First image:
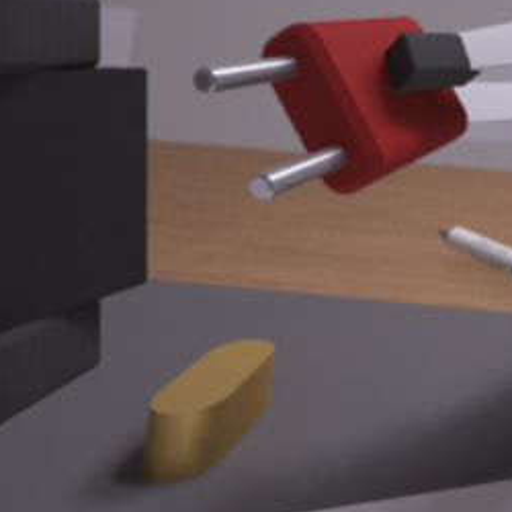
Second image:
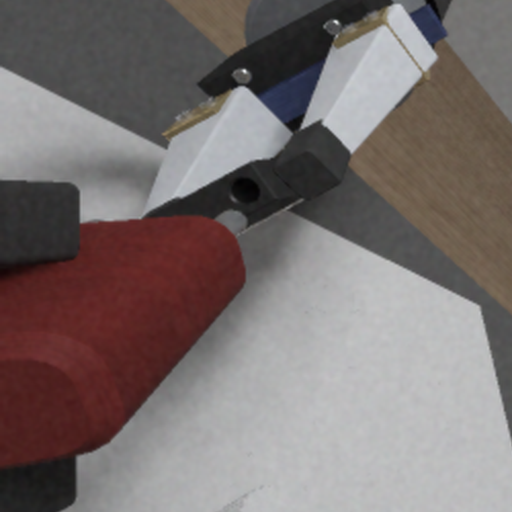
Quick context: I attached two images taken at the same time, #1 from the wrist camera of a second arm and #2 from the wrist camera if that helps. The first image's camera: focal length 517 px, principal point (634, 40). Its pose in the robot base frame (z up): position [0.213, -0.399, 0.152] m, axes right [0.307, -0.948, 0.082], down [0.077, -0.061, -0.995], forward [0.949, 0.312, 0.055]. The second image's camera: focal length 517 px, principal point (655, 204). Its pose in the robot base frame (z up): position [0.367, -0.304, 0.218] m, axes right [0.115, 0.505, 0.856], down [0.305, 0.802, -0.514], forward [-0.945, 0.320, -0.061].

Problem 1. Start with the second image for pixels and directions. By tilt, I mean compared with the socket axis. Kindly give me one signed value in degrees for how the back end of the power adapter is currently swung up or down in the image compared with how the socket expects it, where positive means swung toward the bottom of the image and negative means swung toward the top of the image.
+12°
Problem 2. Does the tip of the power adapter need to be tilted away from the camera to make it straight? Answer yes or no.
no
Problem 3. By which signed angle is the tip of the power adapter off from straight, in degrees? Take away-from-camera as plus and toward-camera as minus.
+8°
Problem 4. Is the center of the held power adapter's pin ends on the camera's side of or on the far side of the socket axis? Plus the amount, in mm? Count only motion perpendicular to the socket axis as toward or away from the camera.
3.0 mm to the camera's side
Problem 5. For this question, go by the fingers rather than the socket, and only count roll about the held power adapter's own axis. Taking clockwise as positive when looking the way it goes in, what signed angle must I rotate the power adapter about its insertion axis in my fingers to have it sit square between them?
5°
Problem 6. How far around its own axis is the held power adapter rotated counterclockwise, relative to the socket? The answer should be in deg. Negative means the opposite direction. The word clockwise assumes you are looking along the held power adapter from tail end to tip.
-28
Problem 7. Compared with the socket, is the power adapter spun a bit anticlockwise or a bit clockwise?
clockwise
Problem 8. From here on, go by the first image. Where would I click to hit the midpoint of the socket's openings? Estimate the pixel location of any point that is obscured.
(132, 171)
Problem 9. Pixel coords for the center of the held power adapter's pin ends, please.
(230, 134)
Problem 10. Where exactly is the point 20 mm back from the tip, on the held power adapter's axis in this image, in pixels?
(328, 107)
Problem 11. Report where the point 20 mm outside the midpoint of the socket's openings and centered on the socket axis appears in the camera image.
(286, 144)
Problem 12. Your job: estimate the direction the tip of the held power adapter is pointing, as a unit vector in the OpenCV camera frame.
[-0.19, 0.09, -0.98]
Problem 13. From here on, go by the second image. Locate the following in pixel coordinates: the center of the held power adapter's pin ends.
(169, 225)
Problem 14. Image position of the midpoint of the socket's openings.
(201, 214)
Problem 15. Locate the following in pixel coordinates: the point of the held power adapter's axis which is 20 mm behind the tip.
(95, 275)
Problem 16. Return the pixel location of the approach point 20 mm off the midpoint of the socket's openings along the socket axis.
(111, 237)
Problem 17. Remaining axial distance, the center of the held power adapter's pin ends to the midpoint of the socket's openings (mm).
12.3 mm
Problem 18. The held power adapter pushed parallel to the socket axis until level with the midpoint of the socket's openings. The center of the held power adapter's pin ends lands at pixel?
(218, 212)
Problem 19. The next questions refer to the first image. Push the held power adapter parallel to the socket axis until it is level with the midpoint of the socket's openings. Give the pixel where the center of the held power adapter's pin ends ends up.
(127, 149)
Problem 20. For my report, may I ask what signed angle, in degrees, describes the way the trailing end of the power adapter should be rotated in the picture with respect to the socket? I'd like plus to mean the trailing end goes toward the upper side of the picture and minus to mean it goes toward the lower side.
-7°
